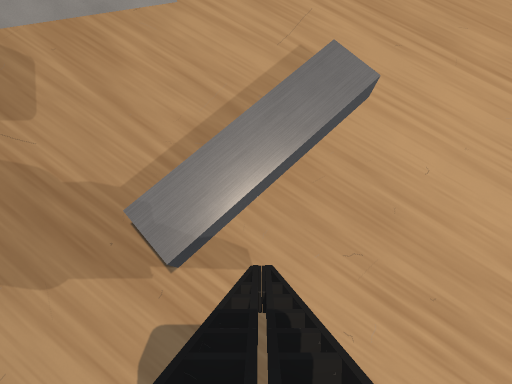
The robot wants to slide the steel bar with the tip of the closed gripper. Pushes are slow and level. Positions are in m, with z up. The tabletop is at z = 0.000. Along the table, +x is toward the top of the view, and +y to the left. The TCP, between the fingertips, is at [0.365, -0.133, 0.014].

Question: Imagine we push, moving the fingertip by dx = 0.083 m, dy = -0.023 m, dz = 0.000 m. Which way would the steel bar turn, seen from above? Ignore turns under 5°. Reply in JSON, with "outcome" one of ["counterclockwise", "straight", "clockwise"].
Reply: {"outcome": "counterclockwise"}

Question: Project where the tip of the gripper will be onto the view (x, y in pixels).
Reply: [299, 130]

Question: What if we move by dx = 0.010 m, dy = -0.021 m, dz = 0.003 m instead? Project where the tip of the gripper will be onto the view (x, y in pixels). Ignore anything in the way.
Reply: [303, 253]

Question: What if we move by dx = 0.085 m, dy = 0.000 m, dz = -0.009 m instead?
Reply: [260, 134]
